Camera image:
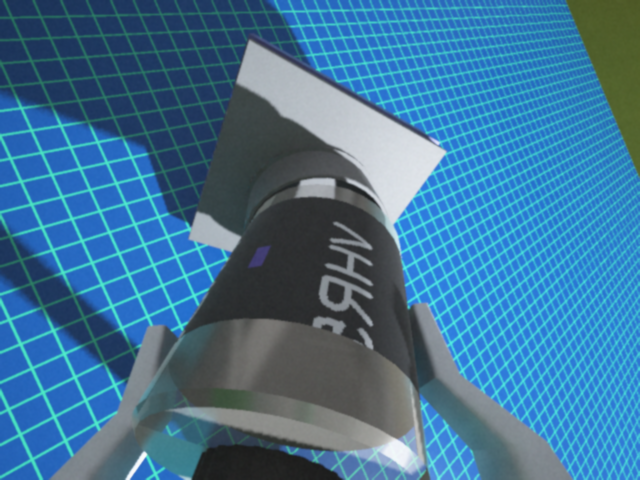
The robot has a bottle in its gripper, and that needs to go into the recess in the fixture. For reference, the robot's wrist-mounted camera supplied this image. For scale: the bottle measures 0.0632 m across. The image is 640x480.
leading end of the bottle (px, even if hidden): (322, 250)
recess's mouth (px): (318, 243)
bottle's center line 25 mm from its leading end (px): (313, 293)
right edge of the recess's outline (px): (387, 230)
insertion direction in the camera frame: [-0.12, -0.58, 0.80]
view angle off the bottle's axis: 39°
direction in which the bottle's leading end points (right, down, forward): [0.14, -0.58, 0.80]
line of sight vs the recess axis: 37°
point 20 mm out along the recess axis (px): (324, 273)
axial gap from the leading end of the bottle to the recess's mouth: 10 mm
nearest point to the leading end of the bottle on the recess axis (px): (321, 257)
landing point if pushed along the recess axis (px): (320, 237)
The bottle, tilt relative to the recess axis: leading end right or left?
right
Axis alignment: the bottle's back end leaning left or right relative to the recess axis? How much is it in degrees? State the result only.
15° left
